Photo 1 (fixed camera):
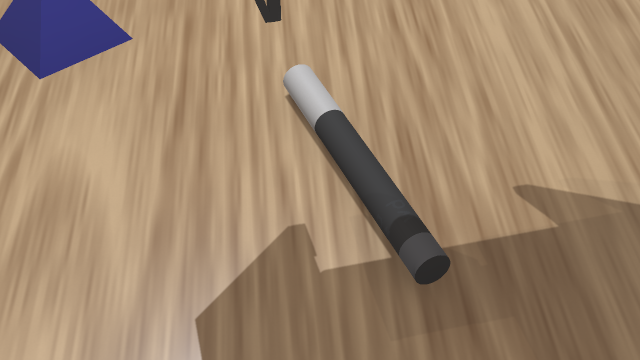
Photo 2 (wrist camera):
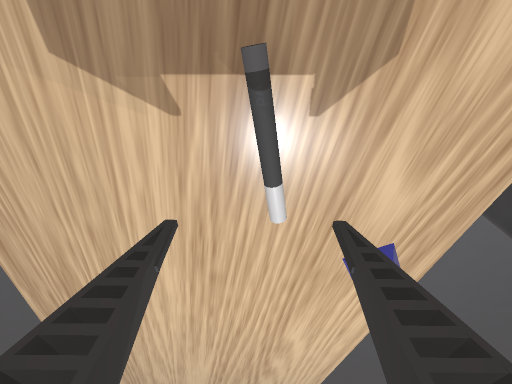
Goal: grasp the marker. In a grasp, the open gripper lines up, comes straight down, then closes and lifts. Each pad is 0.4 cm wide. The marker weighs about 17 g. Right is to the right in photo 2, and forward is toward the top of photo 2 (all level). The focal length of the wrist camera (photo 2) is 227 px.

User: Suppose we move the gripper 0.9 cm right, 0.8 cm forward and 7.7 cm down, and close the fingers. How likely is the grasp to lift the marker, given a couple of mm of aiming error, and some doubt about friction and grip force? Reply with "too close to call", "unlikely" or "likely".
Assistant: likely
